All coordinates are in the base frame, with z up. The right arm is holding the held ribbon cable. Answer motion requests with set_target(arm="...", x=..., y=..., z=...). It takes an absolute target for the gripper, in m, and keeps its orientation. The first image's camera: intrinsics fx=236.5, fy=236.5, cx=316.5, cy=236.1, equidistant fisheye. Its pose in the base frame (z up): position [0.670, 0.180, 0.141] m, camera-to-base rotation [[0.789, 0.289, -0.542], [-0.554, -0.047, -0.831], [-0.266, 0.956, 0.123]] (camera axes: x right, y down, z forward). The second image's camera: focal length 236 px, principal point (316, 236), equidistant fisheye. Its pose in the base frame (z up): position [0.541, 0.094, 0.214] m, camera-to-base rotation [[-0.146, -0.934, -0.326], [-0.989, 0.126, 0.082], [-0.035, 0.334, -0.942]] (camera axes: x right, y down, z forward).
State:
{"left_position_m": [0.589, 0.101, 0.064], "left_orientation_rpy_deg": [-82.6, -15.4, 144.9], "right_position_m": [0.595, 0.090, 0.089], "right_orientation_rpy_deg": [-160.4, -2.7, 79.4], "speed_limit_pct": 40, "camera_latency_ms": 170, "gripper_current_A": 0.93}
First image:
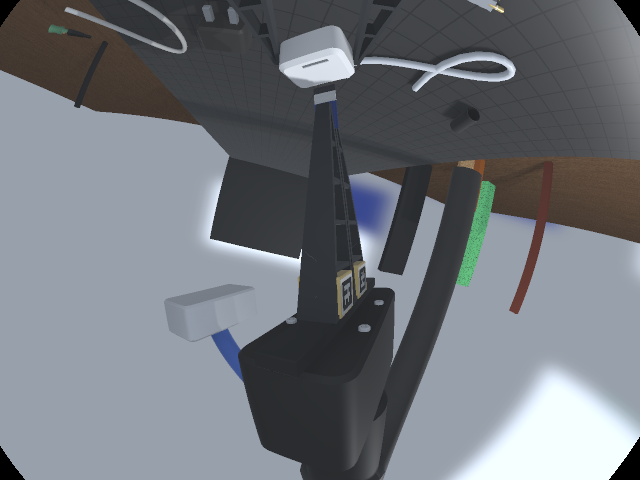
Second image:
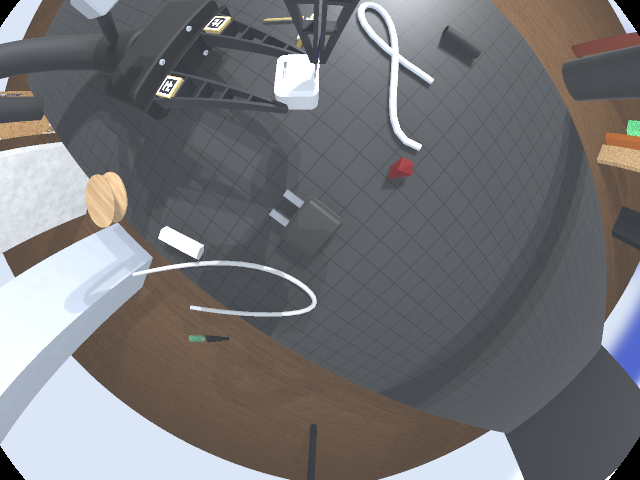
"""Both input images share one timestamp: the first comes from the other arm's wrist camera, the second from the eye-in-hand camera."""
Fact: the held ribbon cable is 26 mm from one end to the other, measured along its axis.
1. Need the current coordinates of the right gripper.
[0.595, 0.090, 0.089]
